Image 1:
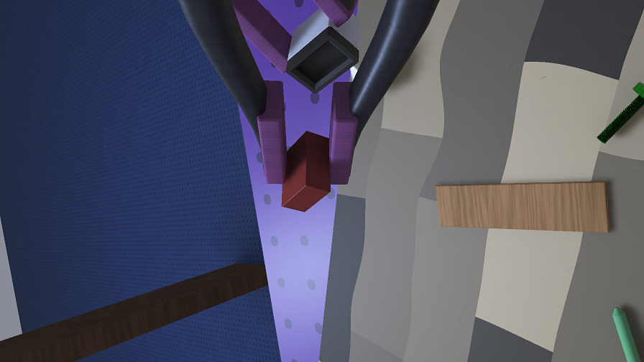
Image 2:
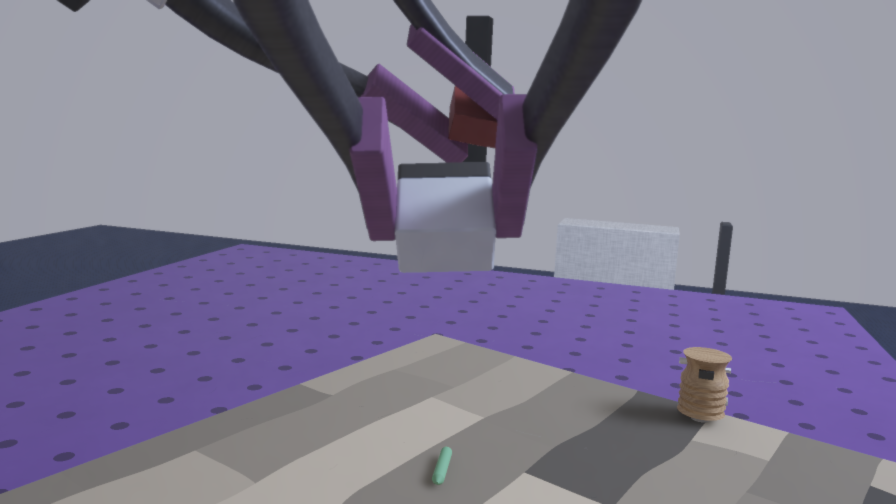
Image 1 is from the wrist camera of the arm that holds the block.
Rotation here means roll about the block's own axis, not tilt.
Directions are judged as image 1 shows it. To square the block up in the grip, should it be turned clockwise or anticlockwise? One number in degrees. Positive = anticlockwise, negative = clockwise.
+29
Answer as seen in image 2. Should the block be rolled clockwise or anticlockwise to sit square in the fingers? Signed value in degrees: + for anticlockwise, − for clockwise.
-29
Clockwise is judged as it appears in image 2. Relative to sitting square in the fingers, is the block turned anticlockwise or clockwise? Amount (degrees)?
29° anticlockwise
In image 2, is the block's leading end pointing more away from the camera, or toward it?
Toward
